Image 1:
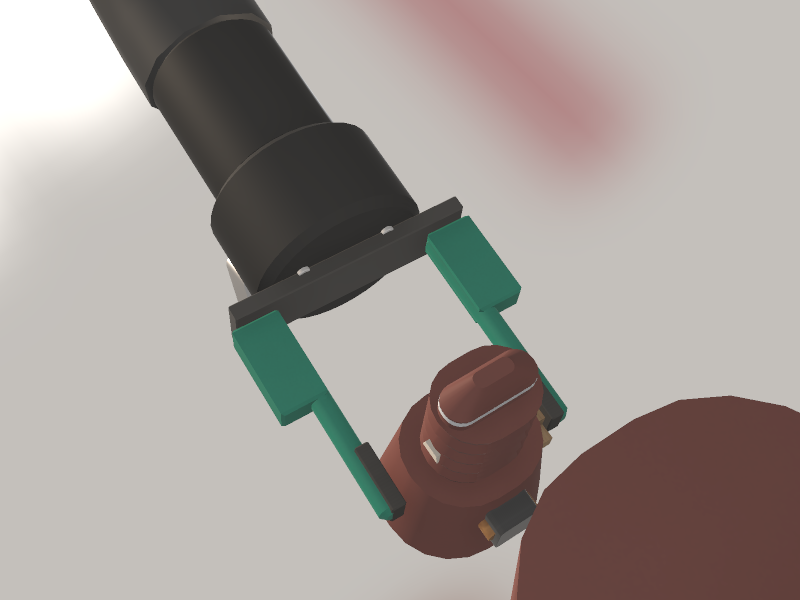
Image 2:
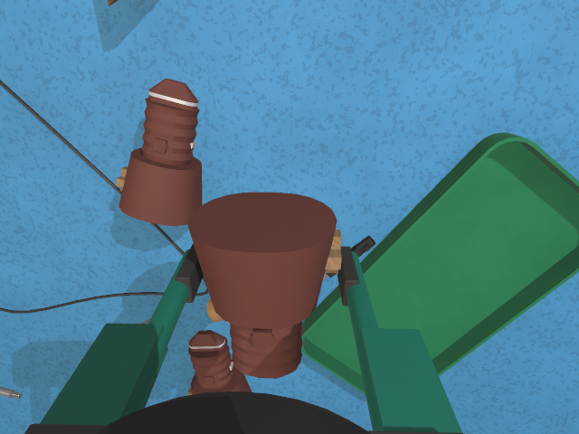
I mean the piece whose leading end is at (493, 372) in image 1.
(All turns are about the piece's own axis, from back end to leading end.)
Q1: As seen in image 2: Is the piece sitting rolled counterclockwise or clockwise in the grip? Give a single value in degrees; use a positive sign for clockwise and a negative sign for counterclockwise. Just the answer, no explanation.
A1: 2
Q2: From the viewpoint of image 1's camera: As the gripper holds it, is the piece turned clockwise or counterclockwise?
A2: Counterclockwise
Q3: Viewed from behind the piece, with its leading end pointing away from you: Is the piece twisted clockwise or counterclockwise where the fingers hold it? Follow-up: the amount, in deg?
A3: Clockwise, 2°
